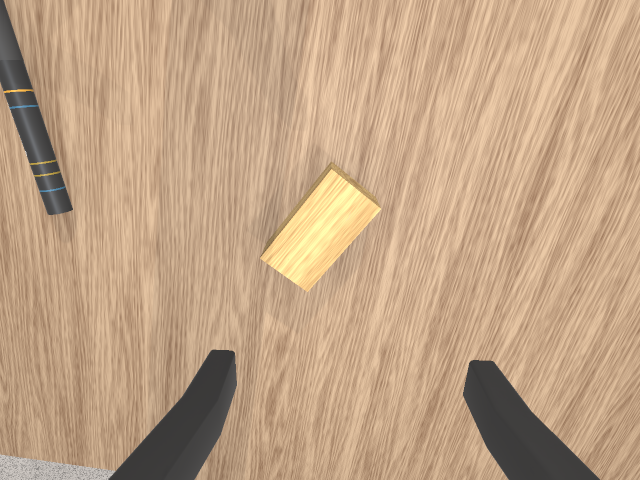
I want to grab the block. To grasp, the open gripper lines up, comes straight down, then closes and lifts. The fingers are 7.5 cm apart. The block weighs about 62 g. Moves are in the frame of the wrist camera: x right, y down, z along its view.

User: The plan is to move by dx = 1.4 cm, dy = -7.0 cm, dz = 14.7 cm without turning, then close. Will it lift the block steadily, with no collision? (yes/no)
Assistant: no

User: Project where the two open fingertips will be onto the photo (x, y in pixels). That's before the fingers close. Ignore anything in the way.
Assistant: (301, 202) and (406, 205)

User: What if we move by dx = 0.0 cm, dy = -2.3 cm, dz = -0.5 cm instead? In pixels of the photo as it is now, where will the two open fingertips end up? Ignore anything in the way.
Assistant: (232, 302) and (471, 311)

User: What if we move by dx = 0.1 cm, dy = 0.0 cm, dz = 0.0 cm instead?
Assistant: (240, 369) and (470, 379)

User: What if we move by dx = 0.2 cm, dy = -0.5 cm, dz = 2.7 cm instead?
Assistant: (255, 334) and (444, 341)

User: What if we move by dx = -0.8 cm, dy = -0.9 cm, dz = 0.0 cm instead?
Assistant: (211, 342) and (440, 351)
